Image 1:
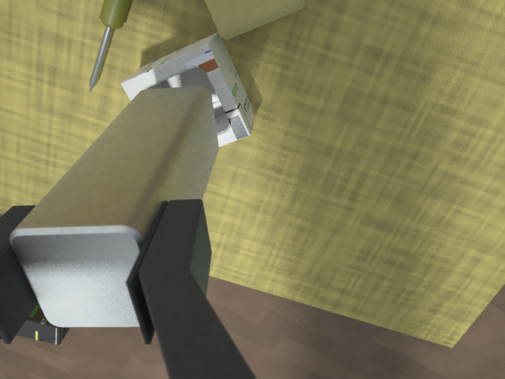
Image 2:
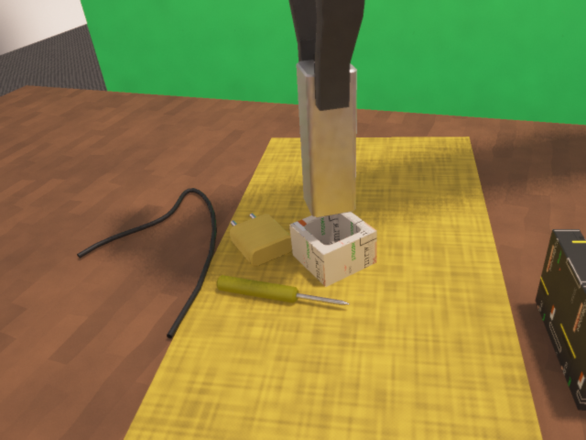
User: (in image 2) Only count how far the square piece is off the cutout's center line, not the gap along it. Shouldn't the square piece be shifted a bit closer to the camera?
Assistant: Yes

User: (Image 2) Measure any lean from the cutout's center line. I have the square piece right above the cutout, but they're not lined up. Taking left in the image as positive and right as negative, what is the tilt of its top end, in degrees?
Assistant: -2°

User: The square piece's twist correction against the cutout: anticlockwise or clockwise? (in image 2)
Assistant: The twist correction is anticlockwise.

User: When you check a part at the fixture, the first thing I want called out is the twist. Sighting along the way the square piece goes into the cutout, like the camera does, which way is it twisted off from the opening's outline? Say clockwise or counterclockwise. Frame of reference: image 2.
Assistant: clockwise

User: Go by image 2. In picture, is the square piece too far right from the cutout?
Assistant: No

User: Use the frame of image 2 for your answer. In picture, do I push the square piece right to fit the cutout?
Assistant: Yes

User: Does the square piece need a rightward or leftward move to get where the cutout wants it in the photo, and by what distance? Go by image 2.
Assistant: Rightward, 1 mm
